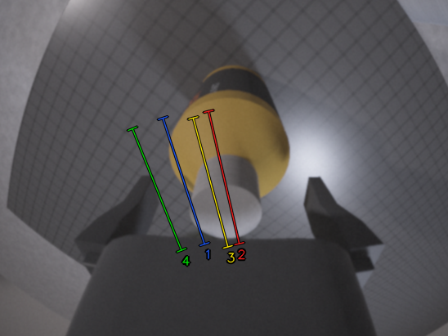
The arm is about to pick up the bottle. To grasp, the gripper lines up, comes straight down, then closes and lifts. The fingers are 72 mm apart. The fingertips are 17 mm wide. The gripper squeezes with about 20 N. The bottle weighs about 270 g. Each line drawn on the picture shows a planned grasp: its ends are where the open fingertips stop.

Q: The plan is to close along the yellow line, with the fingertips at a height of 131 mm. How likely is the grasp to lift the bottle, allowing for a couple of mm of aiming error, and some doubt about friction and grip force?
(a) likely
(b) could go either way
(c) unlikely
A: a
